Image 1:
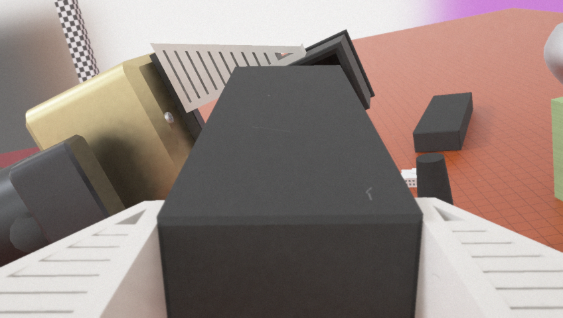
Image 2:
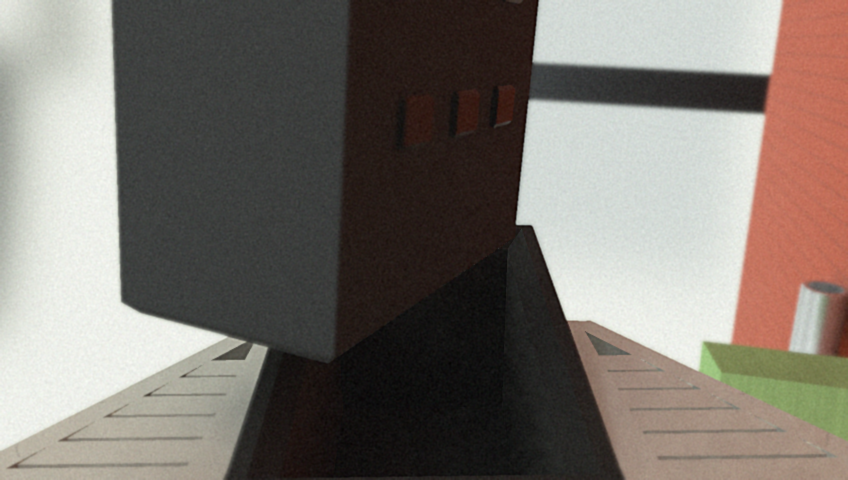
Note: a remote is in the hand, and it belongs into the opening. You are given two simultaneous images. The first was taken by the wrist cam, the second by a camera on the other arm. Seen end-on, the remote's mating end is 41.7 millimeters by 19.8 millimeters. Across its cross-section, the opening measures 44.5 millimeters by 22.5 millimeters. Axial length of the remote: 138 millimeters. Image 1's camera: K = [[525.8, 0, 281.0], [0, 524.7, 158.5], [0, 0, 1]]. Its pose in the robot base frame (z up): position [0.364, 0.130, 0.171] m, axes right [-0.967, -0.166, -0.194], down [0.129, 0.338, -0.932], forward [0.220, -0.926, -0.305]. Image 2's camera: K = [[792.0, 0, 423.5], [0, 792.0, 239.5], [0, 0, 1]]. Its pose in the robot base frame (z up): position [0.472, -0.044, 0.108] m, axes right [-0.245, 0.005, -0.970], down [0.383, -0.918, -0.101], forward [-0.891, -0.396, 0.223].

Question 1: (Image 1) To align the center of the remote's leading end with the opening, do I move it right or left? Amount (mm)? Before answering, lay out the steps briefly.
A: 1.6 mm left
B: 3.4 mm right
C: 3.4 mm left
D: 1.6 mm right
Tip at x=287, y=89, opening at x=297, y=100
Gap along the axis ≈ 5.6 mm
Pushed straight in, it lands at x=289, y=86
Its miss has a component of 8.0 px left
Scale that way ≈ 2.37 px/mm
Offset = 8.0 / 2.37 = 3.4 mm
=> B

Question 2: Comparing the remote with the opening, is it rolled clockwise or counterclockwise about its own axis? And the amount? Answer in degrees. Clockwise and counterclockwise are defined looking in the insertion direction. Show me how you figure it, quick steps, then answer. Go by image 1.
Across its tip, its midline runs from x=239, y=90 to x=336, y=89
Matched to the opening, that would run from x=244, y=110 to x=332, y=68
So it's rolled about 25° clockwise
=> 25 degrees clockwise

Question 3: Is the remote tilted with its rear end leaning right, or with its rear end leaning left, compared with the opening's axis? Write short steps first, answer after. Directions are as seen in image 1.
Tip at x=287, y=89
50 mm back along its center line: x=288, y=123
If it were straight, that would be at x=263, y=121
The difference has a component of 24.8 px right
At about 3.1 px/mm, that's 24.8 / 3.1 = 8.0 mm
Its rear end leans asin(8.0 / 50) = 9° that way, so its tip points left
=> right

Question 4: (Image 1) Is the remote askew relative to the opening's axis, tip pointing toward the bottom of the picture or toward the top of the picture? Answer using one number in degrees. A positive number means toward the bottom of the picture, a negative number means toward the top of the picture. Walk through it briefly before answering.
Tip at x=287, y=89
50 mm back along its center line: x=288, y=123
If it were straight, that would be at x=263, y=121
The difference has a component of 1.7 px toward the bottom of the picture
At about 3.04 px/mm, that's 1.7 / 3.04 = 0.6 mm
Its rear end leans asin(0.6 / 50) = 1° that way, so its tip points toward the top of the picture
=> -1

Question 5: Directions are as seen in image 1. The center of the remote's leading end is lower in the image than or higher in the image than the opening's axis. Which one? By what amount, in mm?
5.7 mm higher

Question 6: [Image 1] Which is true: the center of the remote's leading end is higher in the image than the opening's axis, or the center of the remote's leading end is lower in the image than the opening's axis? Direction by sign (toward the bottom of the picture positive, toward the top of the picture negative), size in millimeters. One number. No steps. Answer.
-5.7

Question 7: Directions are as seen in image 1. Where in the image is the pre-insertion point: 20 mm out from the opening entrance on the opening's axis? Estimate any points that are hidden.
x=290, y=112

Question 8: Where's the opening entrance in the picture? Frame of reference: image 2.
x=421, y=319

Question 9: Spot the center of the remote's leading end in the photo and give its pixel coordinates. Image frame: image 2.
x=354, y=273

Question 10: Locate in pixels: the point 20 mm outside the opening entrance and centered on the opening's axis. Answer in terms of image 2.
x=419, y=130

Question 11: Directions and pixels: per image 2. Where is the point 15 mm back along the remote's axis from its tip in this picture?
x=361, y=122

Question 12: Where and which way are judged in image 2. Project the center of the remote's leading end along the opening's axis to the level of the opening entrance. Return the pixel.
x=356, y=322

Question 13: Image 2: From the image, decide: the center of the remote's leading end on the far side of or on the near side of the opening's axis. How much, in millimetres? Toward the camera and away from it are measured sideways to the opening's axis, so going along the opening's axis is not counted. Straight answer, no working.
0.2 mm to the near side

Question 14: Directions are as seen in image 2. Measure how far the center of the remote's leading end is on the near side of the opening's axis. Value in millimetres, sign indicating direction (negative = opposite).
0.2
